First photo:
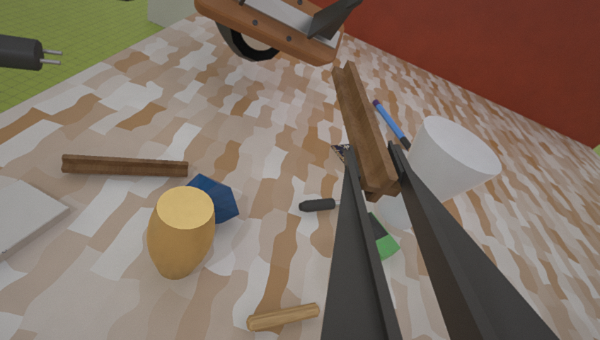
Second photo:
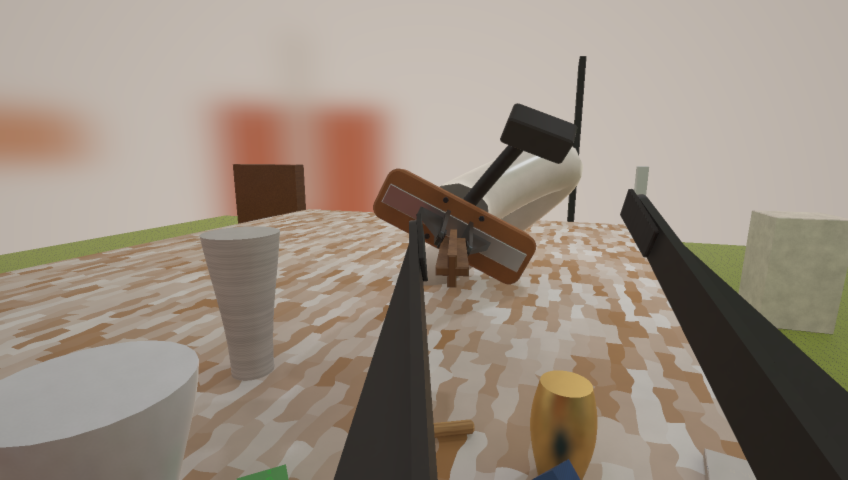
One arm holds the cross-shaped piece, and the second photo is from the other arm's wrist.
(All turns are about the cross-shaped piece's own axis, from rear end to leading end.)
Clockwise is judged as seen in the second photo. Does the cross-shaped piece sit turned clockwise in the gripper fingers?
no
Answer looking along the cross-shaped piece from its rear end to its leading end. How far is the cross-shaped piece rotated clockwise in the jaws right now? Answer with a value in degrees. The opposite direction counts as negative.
+27
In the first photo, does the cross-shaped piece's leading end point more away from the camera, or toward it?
away
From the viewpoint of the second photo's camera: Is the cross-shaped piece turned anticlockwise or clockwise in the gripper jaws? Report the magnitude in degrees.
27° anticlockwise
